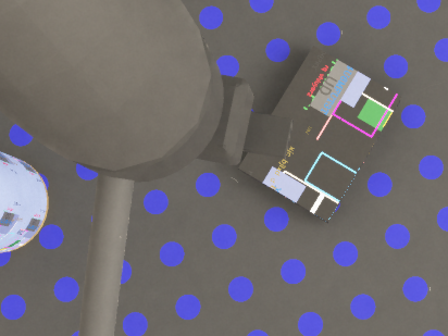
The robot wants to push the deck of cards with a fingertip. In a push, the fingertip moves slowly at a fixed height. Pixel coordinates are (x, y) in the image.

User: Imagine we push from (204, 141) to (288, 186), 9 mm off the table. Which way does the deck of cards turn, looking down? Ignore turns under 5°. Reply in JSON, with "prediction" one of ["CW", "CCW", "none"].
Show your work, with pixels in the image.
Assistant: In the image, it goes mostly right.
The center of mass is at (320, 134).
The push's line passes below the center of mass.
Pushing right, below the center of mass, turns it counterclockwise.
Answer: {"prediction": "CCW"}
